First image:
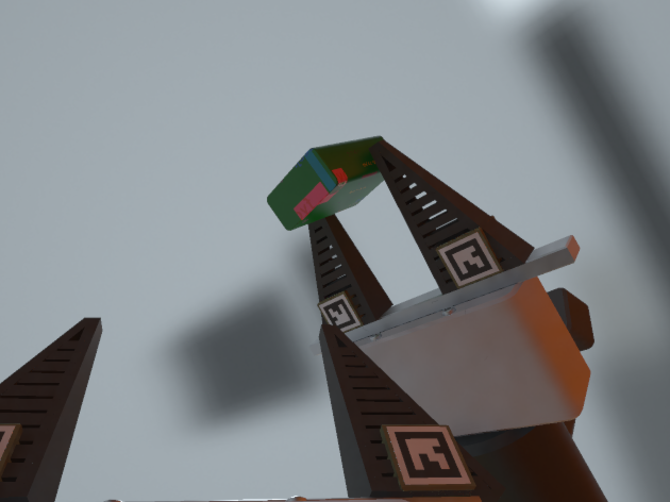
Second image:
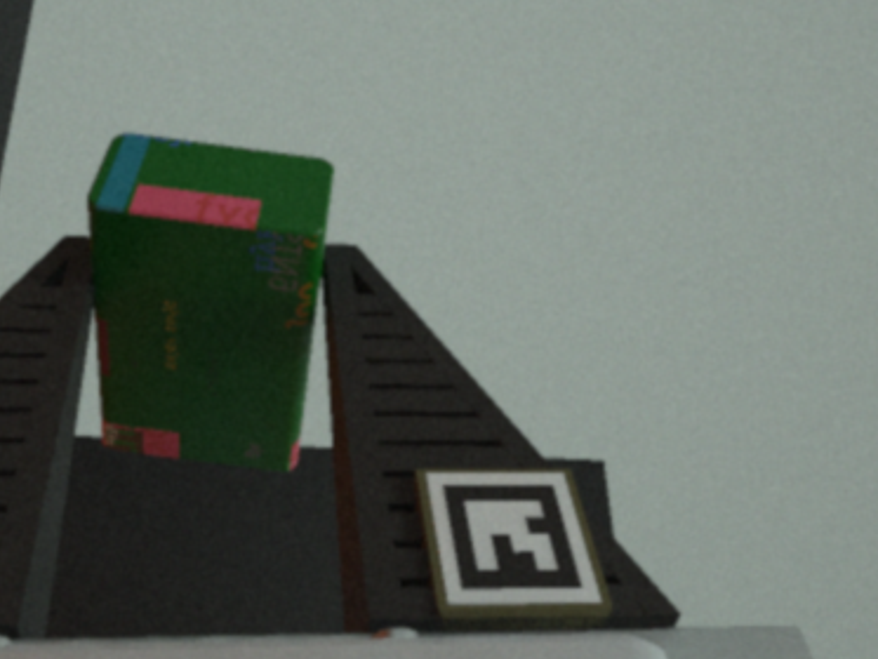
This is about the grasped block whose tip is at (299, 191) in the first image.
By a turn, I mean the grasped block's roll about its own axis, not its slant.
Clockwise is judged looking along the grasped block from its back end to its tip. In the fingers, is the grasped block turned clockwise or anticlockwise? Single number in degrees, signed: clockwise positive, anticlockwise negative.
8.7

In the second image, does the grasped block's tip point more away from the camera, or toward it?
away

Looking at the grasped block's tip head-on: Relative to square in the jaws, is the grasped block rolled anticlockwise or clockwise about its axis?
anticlockwise
